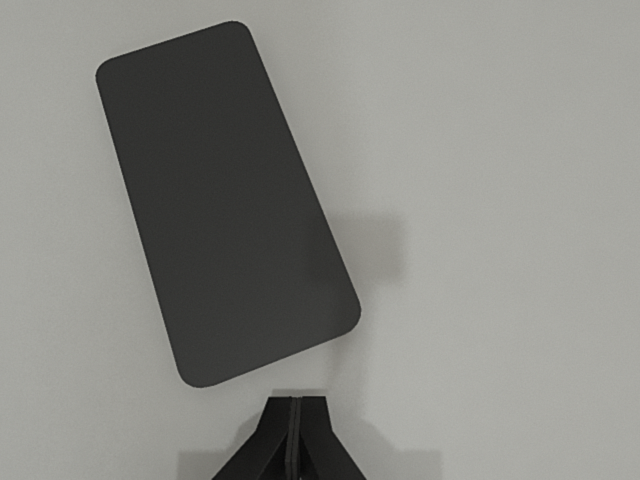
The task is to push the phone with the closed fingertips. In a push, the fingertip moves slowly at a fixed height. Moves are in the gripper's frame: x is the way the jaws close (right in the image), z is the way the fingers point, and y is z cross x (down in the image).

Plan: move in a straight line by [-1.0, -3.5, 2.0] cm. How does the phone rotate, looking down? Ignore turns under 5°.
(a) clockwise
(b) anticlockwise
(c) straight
c

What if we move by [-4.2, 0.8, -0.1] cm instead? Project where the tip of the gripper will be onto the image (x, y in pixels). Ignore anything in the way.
[183, 440]
